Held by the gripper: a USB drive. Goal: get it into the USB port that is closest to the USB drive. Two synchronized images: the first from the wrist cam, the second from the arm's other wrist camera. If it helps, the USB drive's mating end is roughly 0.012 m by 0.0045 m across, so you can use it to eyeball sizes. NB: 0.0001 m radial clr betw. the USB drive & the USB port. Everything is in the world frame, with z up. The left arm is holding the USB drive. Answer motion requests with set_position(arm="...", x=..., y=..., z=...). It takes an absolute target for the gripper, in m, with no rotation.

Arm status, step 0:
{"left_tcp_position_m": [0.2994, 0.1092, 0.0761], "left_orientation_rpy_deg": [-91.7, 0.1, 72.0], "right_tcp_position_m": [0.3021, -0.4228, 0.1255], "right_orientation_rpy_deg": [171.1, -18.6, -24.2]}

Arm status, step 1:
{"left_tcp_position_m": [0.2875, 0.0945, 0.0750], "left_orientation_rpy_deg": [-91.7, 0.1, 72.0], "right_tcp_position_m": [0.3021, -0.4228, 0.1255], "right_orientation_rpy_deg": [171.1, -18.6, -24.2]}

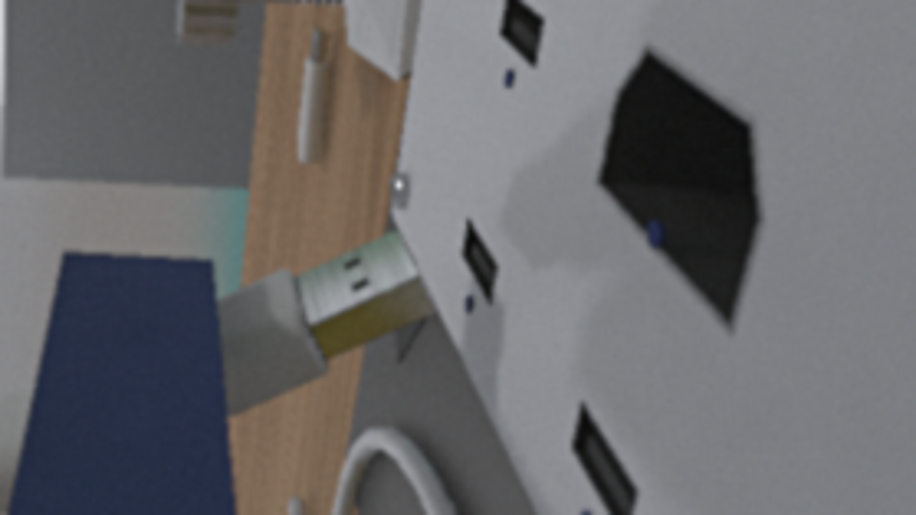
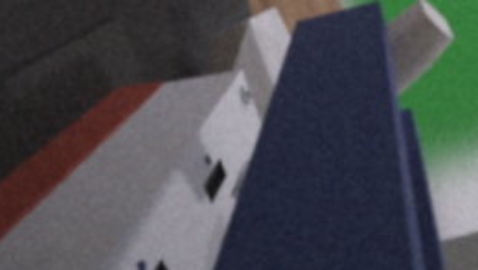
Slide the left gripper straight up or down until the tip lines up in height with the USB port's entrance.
set_position(arm="left", x=0.2875, y=0.0945, z=0.0677)
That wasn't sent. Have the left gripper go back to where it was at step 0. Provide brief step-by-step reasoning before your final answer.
Now at [0.2875, 0.0945, 0.0750]
Move by [0.0119, 0.0147, 0.0011]
x: 0.2875 + 0.0119 = 0.2994
y: 0.0945 + 0.0147 = 0.1092
z: 0.0750 + 0.0011 = 0.0761
Answer: set_position(arm="left", x=0.2994, y=0.1092, z=0.0761)
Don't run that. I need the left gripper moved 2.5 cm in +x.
set_position(arm="left", x=0.3125, y=0.0945, z=0.0750)
